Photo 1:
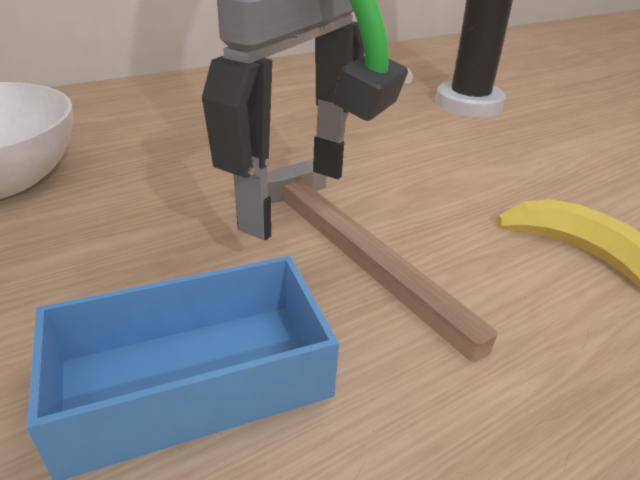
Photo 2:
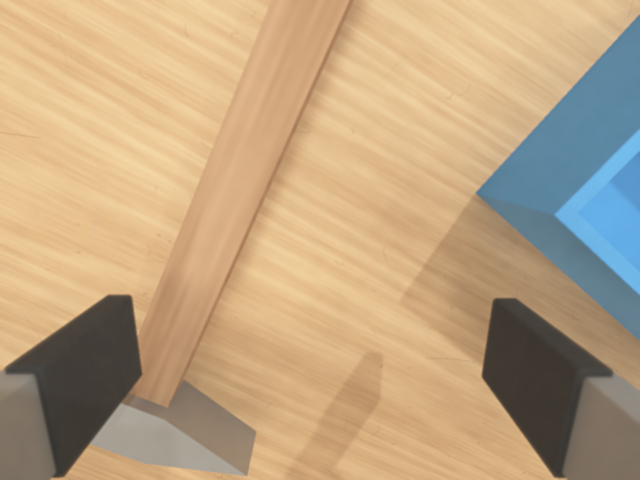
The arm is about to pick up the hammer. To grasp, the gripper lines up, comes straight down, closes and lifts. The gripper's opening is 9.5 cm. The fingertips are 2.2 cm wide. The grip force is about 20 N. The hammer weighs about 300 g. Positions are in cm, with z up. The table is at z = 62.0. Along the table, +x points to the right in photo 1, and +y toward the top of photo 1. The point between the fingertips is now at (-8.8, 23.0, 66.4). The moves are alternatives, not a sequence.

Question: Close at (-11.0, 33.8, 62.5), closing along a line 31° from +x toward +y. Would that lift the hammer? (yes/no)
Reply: no

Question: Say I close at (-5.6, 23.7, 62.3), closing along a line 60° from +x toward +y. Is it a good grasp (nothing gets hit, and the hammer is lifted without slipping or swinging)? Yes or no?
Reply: Yes

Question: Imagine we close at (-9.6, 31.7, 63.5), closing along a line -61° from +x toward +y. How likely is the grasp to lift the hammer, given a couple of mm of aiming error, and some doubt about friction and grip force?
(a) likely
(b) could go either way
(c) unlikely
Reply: b

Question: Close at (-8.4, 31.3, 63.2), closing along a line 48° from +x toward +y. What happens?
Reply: It's held firmly, and lifts cleanly.

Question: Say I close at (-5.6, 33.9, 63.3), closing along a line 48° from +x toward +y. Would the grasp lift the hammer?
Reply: No

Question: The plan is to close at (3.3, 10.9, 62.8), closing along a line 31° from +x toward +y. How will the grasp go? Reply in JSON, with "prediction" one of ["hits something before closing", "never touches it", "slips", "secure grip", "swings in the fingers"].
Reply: {"prediction": "swings in the fingers"}
